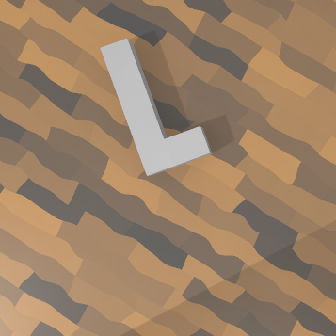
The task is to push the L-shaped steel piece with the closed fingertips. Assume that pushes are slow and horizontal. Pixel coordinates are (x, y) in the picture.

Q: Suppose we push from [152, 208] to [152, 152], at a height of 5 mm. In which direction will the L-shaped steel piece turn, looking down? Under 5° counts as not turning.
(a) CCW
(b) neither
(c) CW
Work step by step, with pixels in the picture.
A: In the picture, it goes mostly up.
The center of mass is at [150, 116].
The push's line passes through the center of mass.
Pushing up, through the center of mass, slides it with almost no turn.
Answer: b
